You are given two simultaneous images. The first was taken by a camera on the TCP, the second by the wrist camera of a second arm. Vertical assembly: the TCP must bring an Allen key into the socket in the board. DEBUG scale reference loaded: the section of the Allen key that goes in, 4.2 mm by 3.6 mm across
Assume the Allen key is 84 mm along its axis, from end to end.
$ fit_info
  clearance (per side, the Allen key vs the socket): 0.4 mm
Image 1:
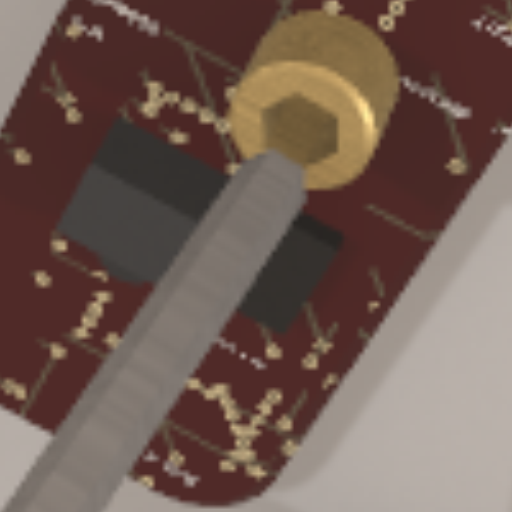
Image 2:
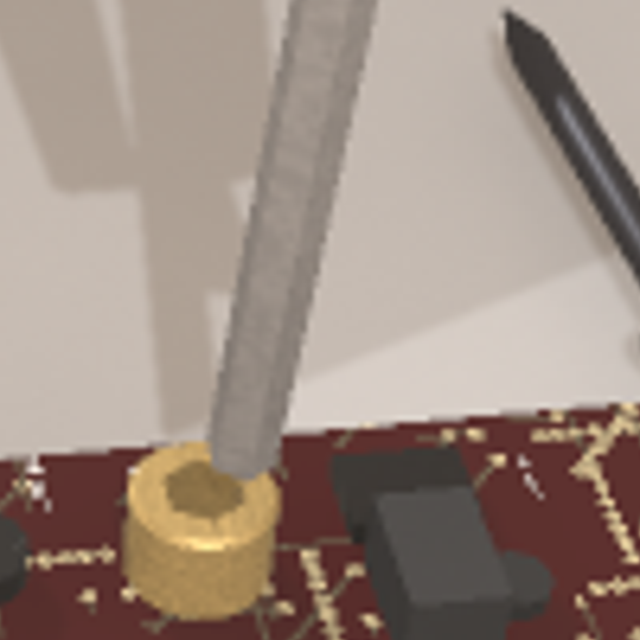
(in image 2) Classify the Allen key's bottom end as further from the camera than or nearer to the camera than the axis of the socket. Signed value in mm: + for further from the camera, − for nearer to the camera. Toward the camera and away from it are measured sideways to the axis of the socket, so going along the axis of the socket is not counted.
0.6
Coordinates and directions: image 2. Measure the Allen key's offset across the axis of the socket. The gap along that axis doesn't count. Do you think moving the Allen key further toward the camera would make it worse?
No
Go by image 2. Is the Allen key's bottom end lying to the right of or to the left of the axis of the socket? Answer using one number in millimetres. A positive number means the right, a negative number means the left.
1.8
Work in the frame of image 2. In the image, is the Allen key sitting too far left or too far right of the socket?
Right
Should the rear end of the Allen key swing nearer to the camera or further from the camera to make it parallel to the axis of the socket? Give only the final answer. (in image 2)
further
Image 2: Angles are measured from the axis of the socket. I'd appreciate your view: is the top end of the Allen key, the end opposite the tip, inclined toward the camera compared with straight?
Yes
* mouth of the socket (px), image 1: (300, 130)
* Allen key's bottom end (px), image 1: (276, 178)
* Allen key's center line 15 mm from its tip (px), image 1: (176, 326)
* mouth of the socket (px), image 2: (204, 490)
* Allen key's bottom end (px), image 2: (240, 456)
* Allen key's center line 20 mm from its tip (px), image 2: (292, 202)
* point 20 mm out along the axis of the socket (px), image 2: (230, 219)
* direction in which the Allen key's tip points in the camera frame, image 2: [-0.08, 0.73, 0.68]
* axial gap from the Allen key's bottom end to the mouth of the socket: 2.4 mm
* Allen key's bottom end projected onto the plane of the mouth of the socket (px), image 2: (237, 485)
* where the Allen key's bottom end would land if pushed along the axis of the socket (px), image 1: (286, 155)
